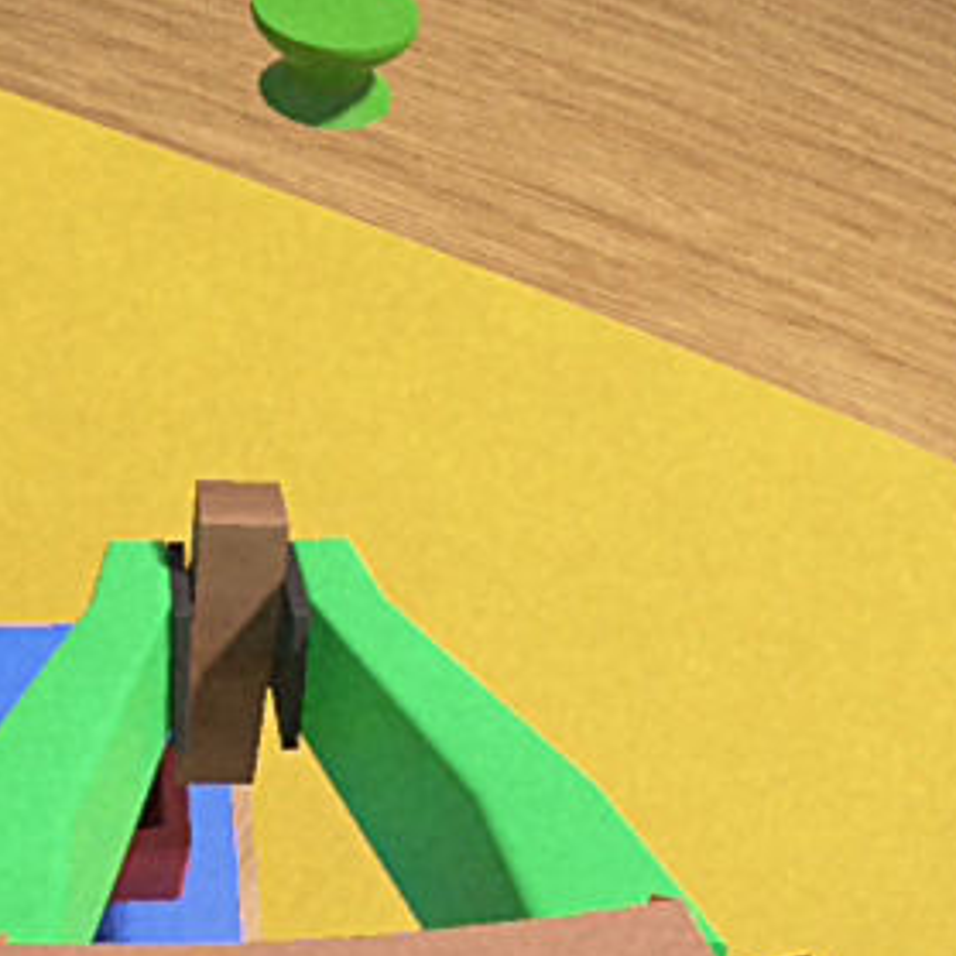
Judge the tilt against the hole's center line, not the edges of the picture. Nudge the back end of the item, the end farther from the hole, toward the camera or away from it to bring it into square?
Toward the camera
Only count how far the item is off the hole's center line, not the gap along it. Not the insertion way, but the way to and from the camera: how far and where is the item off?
2.6 mm too far from the camera
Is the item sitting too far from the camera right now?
Yes
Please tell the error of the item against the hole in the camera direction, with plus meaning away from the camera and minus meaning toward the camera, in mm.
+2.6 mm
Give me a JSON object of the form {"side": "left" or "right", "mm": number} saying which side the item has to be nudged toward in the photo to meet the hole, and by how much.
{"side": "left", "mm": 12.7}
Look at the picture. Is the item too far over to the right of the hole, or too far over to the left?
right
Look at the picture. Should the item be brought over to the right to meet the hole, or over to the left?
left
